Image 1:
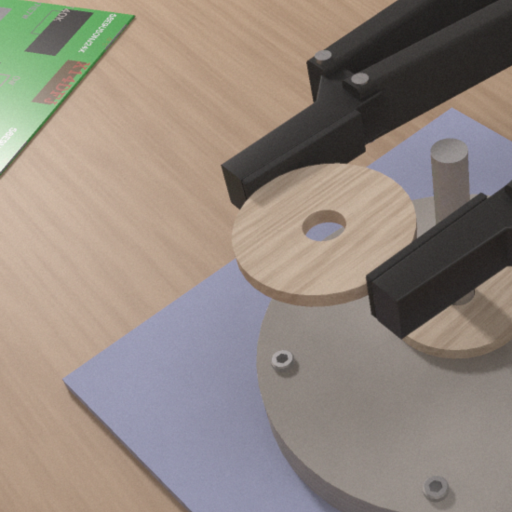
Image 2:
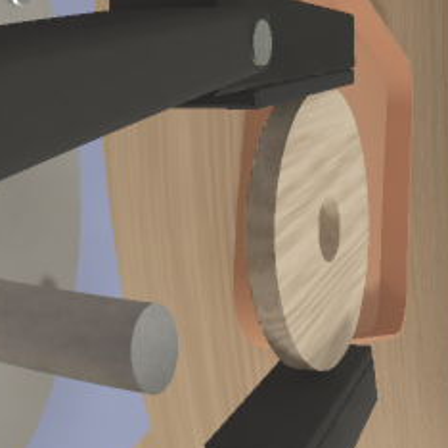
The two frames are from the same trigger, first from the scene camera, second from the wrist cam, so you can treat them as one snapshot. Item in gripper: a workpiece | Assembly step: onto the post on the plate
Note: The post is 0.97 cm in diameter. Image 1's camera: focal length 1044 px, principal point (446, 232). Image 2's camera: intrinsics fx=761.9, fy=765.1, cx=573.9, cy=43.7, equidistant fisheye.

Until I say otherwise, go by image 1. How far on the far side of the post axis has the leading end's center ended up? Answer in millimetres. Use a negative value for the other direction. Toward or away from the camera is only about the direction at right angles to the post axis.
-27.8

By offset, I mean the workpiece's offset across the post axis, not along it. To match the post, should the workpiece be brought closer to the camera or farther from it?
Farther

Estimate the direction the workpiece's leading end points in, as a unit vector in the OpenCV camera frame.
[0.05, 0.70, 0.71]

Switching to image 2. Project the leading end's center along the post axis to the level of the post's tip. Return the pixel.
(294, 226)

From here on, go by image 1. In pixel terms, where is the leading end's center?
(326, 238)

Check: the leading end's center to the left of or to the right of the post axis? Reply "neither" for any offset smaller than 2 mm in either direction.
Left

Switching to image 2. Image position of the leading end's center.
(303, 227)

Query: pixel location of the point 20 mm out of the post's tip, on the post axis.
(334, 369)

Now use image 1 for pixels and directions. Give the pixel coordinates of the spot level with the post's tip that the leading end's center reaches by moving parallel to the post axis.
(327, 242)

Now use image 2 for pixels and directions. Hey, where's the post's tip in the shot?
(155, 349)

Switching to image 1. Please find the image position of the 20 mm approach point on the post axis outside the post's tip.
(445, 88)

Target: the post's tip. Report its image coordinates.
(449, 150)

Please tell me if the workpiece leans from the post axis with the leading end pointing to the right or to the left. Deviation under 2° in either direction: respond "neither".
neither

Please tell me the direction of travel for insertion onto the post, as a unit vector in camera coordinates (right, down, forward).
[0.05, 0.70, 0.71]
